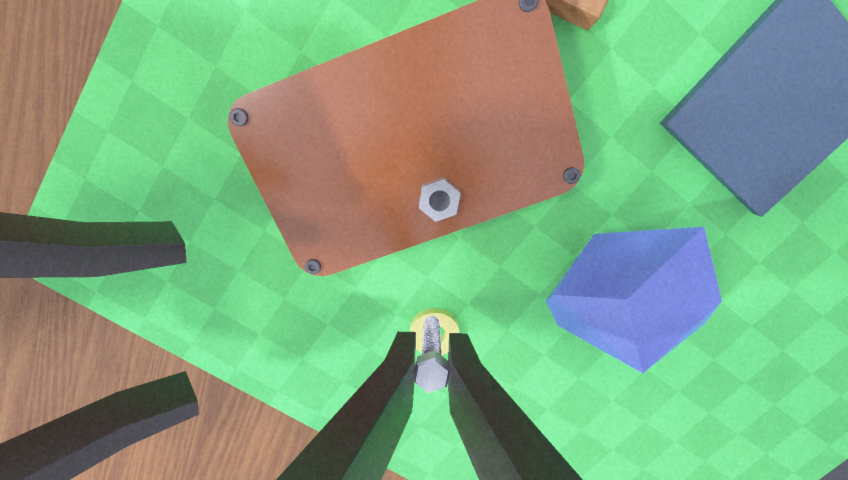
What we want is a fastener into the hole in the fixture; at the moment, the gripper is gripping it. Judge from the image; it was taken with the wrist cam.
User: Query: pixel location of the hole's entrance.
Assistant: (439, 200)

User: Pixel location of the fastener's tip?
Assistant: (431, 323)

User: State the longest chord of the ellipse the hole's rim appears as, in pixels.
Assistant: 22 px

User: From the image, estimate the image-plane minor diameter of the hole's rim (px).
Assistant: 21 px

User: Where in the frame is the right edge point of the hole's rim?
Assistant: (450, 199)

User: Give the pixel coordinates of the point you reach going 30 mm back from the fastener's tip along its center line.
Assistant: (431, 363)

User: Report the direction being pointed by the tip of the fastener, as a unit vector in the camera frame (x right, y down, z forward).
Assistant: [0.02, -0.20, 0.98]

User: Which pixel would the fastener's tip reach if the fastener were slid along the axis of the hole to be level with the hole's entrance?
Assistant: (431, 316)

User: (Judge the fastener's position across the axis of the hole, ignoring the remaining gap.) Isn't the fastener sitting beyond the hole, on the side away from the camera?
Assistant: Yes

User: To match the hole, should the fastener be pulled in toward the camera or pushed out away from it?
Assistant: Pulled in

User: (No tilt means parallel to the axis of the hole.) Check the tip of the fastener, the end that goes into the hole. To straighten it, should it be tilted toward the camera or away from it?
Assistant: Toward the camera

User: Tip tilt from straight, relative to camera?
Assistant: 8.4° away from the camera.

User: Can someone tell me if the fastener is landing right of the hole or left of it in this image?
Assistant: It's landing left of it.

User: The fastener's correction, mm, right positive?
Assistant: 7.0 mm

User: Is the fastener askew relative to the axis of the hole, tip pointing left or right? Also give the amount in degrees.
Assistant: Right, 0.9°
